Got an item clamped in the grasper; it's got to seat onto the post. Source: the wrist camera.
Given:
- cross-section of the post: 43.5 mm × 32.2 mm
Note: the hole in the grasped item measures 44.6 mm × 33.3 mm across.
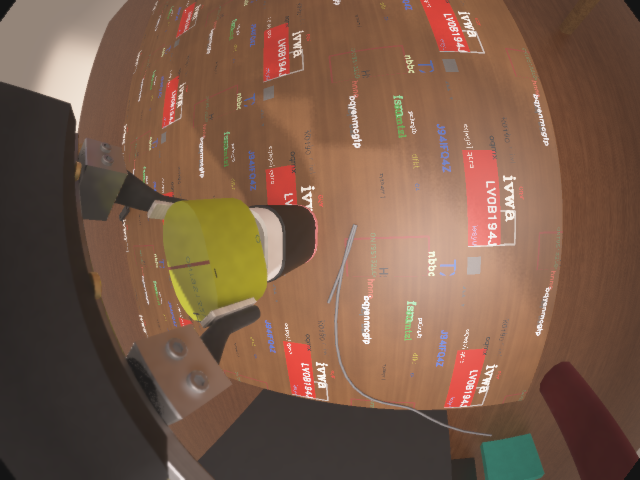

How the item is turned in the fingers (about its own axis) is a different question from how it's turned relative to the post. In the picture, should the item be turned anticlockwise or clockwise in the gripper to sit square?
anticlockwise

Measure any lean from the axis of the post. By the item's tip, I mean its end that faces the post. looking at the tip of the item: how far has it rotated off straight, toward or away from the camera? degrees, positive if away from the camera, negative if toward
-11°

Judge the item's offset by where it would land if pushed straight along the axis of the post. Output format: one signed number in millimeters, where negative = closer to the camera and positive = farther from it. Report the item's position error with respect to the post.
-10.1

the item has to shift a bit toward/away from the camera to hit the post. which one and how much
away, 10.1 mm

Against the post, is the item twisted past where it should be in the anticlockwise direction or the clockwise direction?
anticlockwise

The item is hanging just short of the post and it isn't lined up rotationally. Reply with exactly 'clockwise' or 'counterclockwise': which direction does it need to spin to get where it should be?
clockwise

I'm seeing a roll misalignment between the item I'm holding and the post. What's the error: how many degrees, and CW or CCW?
15° CCW
